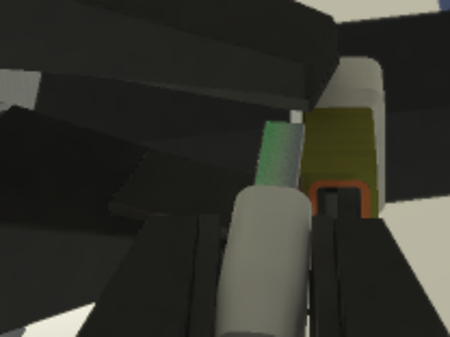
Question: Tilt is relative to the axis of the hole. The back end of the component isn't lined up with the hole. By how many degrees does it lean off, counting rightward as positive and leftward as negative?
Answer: -3°
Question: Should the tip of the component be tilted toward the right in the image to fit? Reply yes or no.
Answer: no
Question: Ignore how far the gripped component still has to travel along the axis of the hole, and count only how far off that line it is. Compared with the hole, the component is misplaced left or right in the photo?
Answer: Left
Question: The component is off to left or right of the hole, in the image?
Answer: Left
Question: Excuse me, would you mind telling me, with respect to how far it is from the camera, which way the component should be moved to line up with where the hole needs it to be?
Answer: Farther from the camera
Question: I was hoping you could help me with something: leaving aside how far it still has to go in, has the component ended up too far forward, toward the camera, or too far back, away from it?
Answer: forward
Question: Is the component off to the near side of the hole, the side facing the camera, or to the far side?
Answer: near
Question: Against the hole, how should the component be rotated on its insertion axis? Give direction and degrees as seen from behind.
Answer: Anticlockwise 3°
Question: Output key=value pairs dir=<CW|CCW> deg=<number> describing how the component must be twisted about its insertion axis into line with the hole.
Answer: dir=CCW deg=3
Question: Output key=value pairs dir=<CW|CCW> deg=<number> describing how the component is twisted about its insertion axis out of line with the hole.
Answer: dir=CW deg=3
